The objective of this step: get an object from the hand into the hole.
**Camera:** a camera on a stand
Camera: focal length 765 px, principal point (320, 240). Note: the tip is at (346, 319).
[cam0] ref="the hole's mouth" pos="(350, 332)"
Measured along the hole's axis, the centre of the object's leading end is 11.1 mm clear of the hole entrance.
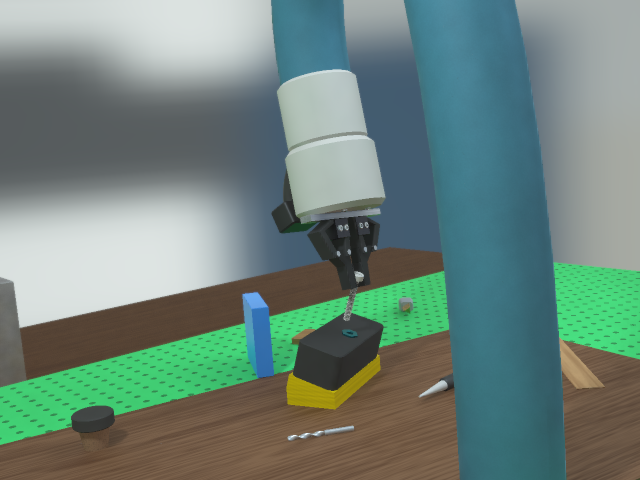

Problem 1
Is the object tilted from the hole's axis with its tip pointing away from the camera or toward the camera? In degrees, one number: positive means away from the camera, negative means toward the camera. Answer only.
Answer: 2.7
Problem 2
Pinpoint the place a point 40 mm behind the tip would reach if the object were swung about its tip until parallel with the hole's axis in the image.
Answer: (355, 277)
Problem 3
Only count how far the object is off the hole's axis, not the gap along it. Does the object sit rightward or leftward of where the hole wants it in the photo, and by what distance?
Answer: Leftward, 5.7 mm
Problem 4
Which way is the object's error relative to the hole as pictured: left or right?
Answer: Left
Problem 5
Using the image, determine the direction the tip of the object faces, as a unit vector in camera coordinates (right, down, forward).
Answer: [-0.21, 0.93, 0.31]
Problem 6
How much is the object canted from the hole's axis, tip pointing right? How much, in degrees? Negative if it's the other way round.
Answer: -1.4
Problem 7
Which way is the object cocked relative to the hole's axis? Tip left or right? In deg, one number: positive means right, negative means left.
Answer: -1.4
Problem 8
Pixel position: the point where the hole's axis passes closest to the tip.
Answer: (352, 321)
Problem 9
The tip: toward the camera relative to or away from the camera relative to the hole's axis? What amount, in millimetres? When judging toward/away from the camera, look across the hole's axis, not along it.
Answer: Hard to tell from this view: probably between 2.0 mm toward and 9.0 mm away. I'd look again from closer, or from another side.
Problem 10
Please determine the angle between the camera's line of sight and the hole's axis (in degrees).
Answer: 68.3°
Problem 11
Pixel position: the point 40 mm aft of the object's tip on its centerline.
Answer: (356, 278)
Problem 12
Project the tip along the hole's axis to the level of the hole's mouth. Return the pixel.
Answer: (343, 330)
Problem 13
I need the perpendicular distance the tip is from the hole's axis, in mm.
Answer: 5.7 mm
